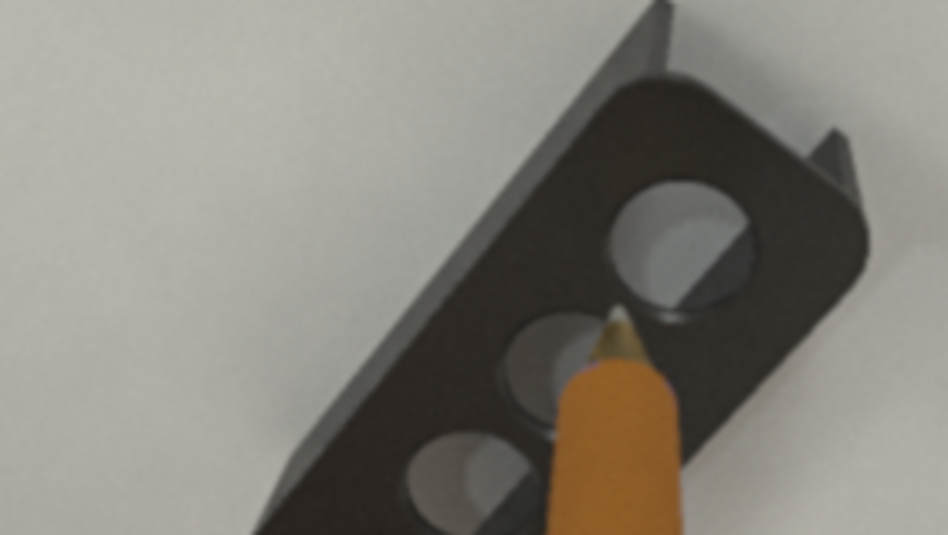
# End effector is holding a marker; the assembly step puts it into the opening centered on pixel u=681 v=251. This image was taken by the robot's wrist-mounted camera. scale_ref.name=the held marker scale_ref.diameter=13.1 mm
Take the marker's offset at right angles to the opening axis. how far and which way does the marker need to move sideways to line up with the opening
7.1 mm right
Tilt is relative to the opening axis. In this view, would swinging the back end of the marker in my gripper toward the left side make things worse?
No
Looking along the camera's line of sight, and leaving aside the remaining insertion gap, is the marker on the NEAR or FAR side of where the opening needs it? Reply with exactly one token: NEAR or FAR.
FAR
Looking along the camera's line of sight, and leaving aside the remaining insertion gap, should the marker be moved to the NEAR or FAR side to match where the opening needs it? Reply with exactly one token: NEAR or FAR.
NEAR
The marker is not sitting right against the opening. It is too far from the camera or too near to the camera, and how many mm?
Too far from the camera, by 4.8 mm.
